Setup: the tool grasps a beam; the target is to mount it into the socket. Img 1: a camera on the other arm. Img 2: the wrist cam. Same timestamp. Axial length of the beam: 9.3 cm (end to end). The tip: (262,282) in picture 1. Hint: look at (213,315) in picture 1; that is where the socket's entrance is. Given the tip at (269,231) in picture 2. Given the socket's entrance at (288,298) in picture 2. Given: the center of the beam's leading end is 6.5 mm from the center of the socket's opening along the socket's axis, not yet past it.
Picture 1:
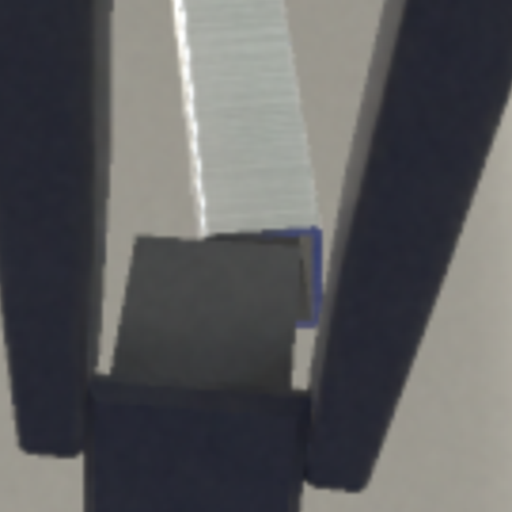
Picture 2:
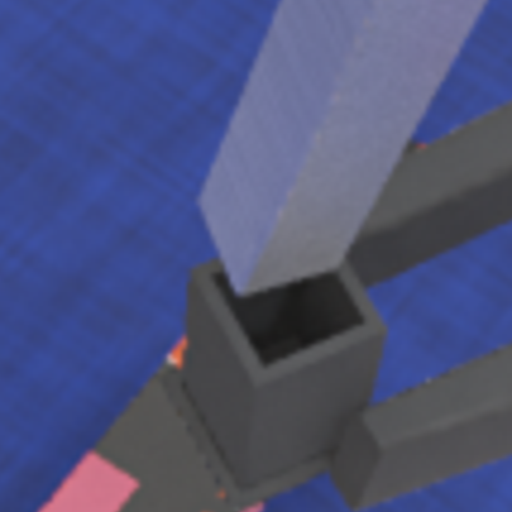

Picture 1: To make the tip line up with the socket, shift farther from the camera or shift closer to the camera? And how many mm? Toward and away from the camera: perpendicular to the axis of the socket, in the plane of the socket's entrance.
0 mm

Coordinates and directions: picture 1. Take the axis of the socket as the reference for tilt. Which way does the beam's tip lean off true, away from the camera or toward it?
Away

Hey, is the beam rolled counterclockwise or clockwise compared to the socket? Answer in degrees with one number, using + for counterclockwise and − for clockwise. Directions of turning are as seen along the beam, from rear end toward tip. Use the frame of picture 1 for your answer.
-5

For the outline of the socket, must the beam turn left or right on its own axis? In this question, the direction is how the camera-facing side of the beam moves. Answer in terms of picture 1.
Right

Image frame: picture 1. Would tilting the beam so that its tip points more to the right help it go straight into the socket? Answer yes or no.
no

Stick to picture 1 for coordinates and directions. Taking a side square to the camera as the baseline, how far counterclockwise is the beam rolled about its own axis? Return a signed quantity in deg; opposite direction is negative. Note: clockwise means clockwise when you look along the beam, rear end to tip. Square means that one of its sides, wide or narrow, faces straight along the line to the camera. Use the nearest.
6

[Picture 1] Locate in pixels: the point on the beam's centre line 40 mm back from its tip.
(230,30)

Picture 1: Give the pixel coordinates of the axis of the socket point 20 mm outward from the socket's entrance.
(228,194)

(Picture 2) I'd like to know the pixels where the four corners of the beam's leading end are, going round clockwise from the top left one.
(196,196), (300,169), (342,266), (237,296)

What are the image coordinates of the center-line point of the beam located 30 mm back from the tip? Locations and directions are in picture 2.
(350,64)

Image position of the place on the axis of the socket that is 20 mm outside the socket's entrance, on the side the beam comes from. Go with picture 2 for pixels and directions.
(306,181)

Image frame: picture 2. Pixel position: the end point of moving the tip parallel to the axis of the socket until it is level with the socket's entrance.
(264,268)

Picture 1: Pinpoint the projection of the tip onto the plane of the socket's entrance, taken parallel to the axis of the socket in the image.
(258,323)

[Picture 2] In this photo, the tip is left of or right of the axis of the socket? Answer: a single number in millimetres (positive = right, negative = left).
-2

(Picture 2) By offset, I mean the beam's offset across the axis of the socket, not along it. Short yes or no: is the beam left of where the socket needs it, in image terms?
Yes
